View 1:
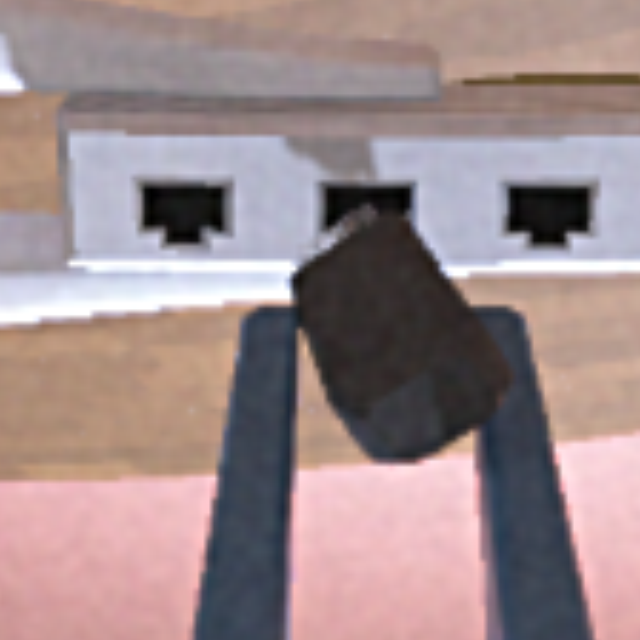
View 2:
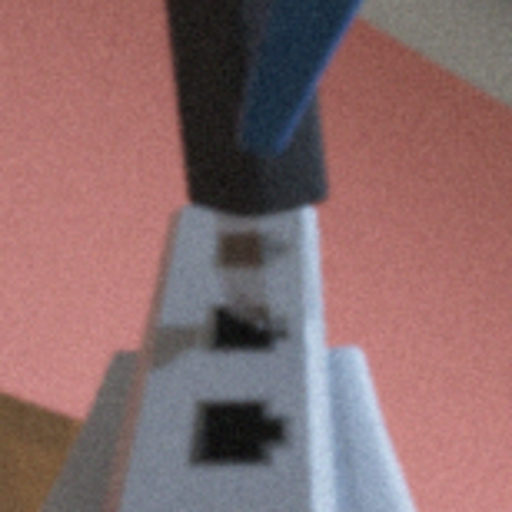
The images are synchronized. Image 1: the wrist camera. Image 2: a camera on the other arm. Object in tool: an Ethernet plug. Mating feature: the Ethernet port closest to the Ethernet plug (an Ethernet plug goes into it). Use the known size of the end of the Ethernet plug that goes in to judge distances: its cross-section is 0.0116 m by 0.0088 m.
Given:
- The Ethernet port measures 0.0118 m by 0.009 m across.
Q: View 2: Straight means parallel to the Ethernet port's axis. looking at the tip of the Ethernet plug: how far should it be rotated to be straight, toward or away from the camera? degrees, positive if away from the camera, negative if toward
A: +9.3°

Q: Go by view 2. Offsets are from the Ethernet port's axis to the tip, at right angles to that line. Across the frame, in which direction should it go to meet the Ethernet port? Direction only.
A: left

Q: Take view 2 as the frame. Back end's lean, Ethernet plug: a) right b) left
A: b

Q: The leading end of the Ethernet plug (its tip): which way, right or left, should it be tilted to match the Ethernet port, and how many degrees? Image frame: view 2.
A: Left, 4.6°

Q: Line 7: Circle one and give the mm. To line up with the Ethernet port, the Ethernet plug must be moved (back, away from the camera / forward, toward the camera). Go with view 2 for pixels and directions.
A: Back, away from the camera, 3.0 mm

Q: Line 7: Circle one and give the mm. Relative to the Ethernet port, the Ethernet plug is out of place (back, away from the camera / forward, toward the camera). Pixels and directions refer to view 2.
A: Forward, toward the camera, 3.0 mm

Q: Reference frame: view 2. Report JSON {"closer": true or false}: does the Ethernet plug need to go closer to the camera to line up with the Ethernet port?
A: {"closer": false}
